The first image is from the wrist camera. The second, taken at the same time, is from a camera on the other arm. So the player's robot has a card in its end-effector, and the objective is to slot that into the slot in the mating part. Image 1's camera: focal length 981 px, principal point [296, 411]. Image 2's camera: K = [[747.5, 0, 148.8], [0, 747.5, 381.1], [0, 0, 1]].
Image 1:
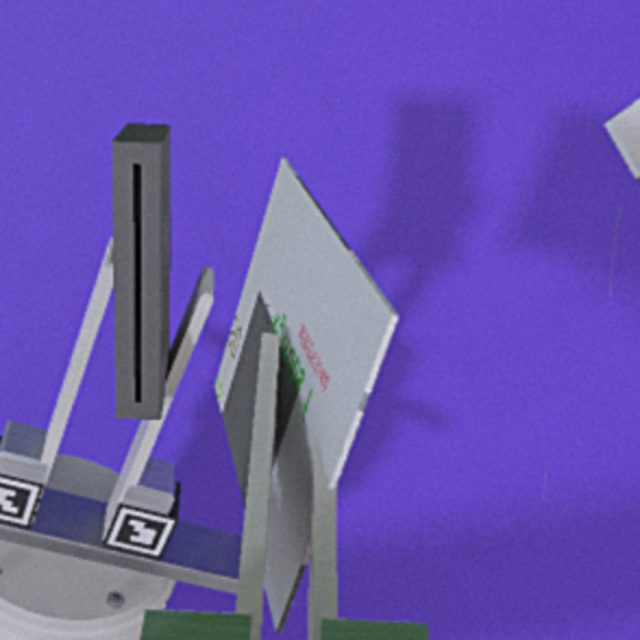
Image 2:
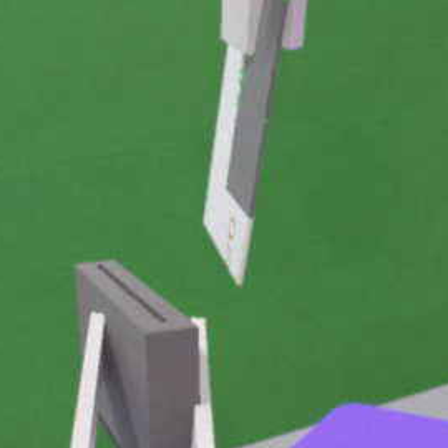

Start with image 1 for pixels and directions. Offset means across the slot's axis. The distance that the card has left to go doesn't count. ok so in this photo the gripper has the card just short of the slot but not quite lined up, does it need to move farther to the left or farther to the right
farther to the left

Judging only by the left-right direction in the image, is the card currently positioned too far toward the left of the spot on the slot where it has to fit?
No

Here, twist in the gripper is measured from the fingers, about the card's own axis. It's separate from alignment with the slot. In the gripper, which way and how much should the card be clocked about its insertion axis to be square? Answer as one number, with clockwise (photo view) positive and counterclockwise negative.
-14°

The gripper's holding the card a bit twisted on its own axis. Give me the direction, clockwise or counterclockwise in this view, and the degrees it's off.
Clockwise, 14°

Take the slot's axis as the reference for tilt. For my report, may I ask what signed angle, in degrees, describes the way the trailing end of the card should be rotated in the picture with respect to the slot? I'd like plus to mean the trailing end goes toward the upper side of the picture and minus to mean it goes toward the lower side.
+6°

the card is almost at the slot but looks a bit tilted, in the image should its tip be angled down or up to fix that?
its tip should be angled down.

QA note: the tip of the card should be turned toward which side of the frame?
Right

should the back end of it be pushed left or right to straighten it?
left

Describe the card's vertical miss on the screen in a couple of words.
Too far up

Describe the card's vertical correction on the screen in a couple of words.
Move it down

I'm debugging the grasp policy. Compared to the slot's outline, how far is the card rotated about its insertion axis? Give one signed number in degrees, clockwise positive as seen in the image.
13°

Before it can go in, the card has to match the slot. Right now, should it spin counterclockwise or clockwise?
counterclockwise
